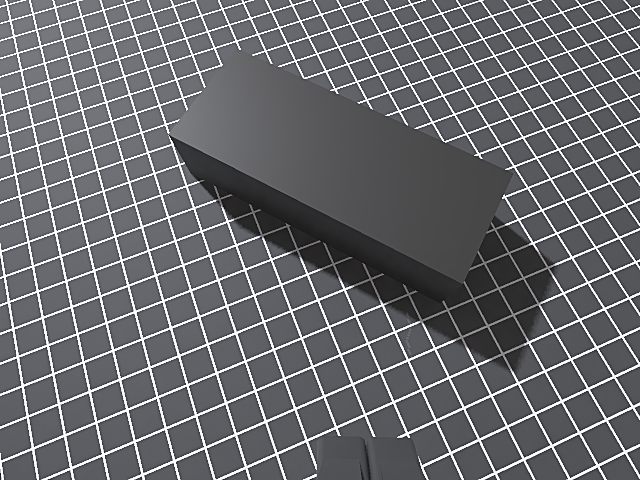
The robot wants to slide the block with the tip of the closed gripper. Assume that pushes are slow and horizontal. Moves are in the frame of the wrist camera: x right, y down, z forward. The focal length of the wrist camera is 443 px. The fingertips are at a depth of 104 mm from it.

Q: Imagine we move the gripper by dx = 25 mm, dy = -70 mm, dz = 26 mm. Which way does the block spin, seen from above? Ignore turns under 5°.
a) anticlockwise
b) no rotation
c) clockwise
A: a
